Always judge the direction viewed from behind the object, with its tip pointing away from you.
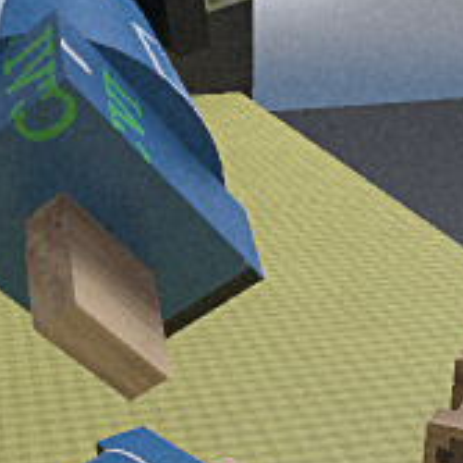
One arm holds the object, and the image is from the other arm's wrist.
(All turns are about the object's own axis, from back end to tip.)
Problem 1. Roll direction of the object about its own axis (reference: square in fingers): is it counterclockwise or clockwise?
Clockwise
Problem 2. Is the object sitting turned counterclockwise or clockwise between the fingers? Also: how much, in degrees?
Clockwise, 31 degrees
